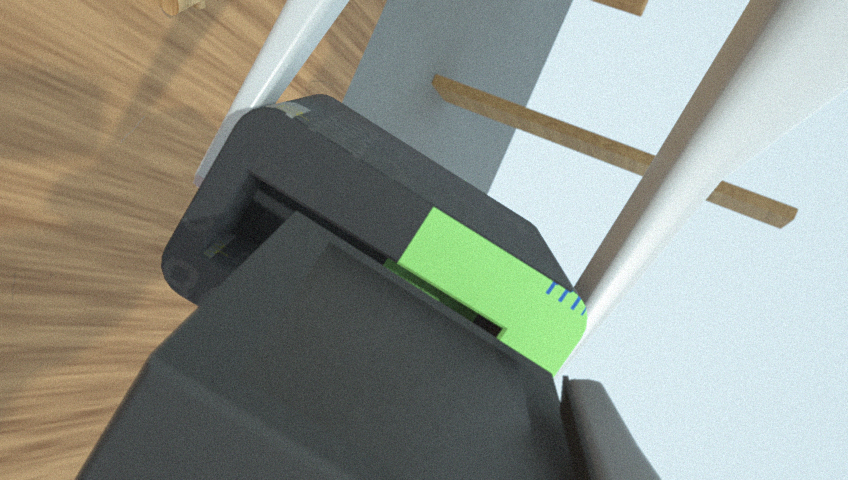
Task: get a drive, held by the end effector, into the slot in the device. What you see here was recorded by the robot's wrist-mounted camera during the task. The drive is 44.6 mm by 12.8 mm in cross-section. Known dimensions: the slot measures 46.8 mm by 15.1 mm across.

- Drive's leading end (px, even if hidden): (403,326)
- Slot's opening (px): (353,292)
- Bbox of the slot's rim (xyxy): [201, 173, 503, 403]
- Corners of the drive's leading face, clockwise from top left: (299,216), (544,372), (501,430), (259,279)
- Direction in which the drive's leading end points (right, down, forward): [0.05, -0.23, 0.97]
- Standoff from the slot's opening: 8.5 mm
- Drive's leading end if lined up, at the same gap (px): (347,307)
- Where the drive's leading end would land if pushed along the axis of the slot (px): (405,309)

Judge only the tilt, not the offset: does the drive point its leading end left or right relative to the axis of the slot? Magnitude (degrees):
Right, 1°

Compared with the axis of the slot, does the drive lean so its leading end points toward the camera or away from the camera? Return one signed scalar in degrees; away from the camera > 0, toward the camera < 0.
-1

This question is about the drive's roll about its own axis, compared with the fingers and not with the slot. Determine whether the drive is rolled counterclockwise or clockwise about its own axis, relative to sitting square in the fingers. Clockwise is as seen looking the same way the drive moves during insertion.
Clockwise

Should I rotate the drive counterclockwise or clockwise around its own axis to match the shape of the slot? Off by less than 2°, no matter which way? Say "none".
none

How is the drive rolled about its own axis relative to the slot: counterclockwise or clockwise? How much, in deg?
Clockwise, 1°

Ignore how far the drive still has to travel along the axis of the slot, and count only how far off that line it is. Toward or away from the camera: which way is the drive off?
Away from the camera

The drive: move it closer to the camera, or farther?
Closer
